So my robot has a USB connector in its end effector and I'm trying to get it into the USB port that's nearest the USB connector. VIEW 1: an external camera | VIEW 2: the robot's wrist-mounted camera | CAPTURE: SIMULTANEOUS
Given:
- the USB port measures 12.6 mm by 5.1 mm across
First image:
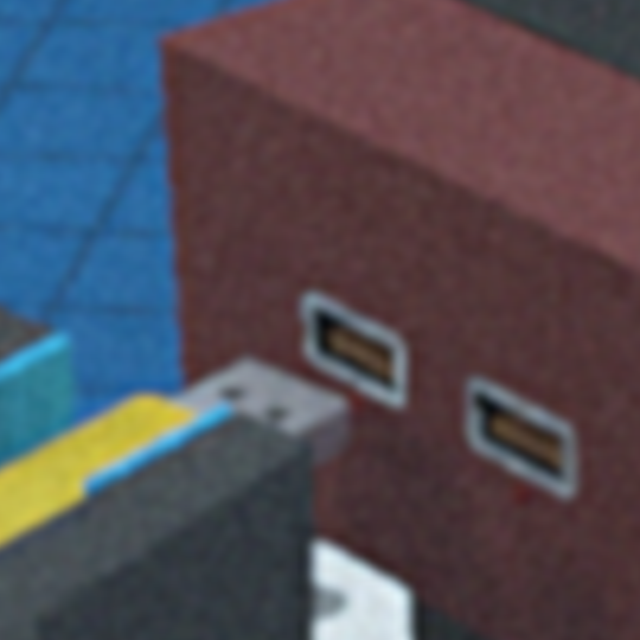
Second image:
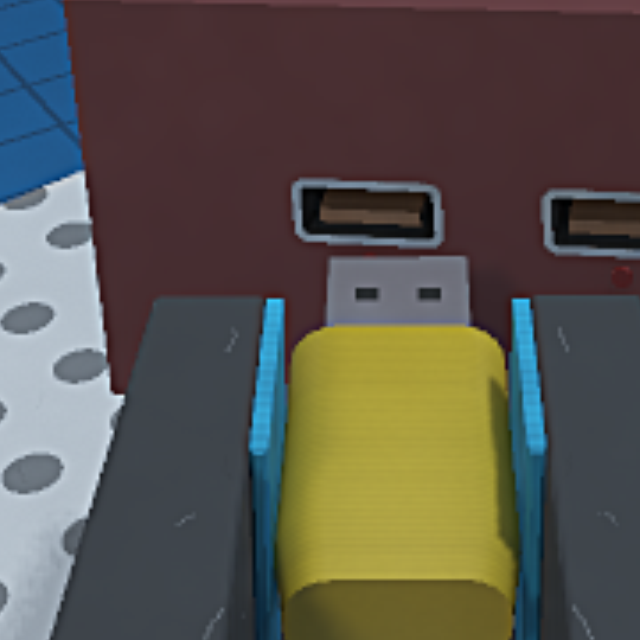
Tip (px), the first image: (299, 402)
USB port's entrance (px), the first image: (354, 349)
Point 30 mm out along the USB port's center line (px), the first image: (74, 451)
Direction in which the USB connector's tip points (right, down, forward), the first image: [0.65, -0.45, 0.62]
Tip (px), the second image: (398, 277)
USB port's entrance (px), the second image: (367, 213)
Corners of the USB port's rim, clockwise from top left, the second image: (299, 186), (432, 191), (435, 240), (303, 233)
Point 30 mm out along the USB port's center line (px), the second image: (287, 419)
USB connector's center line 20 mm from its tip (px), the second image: (397, 430)
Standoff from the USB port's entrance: 9.6 mm
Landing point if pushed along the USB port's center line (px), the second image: (417, 218)
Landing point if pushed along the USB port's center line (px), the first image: (387, 369)
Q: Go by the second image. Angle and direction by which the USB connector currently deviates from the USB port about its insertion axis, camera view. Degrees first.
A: 3.6° clockwise
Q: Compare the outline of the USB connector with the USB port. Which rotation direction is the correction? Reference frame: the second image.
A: Counterclockwise
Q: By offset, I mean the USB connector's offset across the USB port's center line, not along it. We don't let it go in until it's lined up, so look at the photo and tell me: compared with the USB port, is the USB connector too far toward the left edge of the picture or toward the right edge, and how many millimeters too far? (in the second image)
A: Toward the right edge, 4.6 mm
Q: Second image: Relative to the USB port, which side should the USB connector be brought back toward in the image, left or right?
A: Left
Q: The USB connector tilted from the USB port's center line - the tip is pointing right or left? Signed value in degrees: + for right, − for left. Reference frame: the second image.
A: -10.7
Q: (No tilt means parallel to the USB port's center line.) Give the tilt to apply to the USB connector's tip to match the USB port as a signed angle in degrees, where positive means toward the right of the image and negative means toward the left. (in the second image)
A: +10.7°
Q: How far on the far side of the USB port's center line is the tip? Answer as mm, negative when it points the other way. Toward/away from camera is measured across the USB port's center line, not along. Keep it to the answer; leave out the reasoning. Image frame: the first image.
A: -3.9
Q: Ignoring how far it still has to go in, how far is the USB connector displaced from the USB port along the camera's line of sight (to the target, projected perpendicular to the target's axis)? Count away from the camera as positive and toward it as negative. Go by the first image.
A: -3.9 mm
